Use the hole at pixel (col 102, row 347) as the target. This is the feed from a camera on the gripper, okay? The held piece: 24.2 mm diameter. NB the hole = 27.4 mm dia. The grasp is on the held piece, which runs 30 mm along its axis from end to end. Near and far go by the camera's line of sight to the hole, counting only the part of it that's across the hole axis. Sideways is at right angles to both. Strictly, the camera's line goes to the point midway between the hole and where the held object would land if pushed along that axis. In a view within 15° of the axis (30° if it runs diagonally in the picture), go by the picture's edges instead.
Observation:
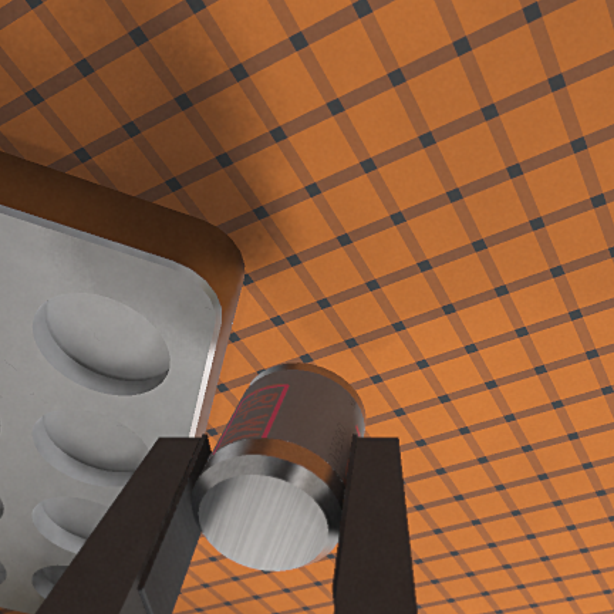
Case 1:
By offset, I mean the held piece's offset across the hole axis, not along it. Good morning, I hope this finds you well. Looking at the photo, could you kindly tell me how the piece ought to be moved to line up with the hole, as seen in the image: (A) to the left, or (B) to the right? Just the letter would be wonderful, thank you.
A

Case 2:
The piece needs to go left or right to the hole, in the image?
Left

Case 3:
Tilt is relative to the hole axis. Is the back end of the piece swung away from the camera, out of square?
No

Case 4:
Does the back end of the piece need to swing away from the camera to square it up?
Yes

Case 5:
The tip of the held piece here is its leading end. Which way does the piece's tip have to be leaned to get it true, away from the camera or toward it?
Toward

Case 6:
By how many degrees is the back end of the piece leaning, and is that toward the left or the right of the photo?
5°, toward the left.
